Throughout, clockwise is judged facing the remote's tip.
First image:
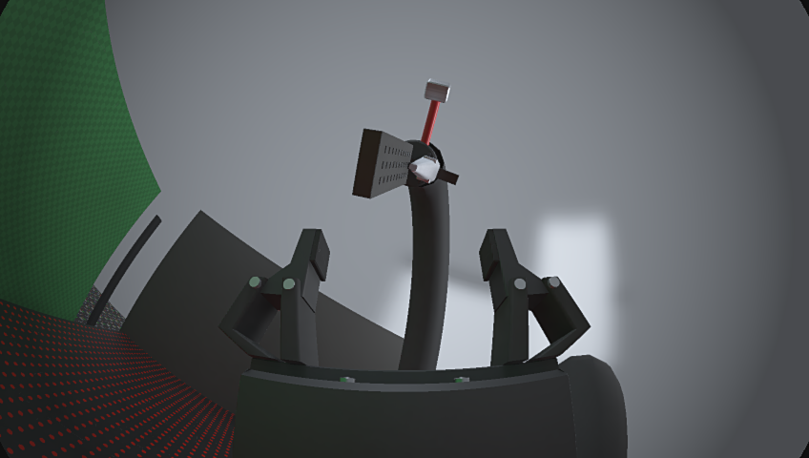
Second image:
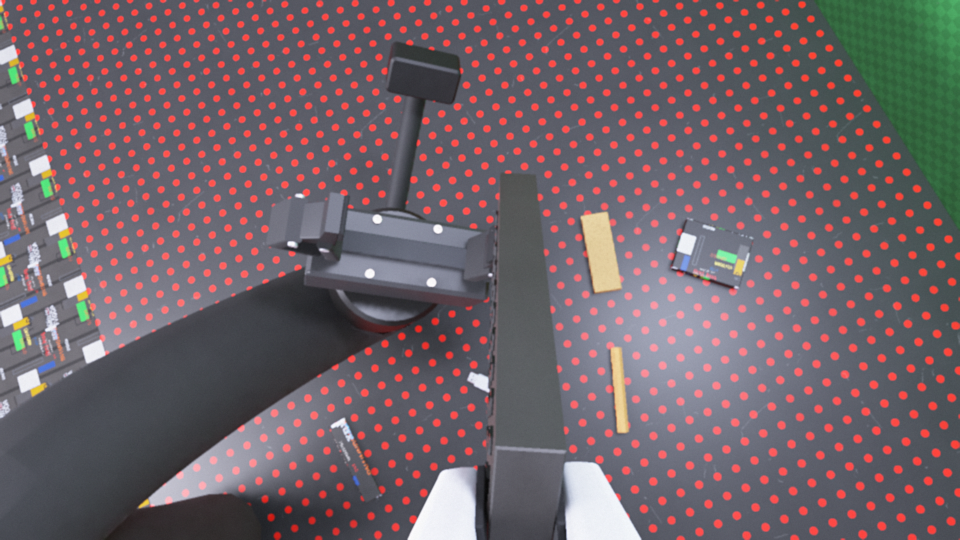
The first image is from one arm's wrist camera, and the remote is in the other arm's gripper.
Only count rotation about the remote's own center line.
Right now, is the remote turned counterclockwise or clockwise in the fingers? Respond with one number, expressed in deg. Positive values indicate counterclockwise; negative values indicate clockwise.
9
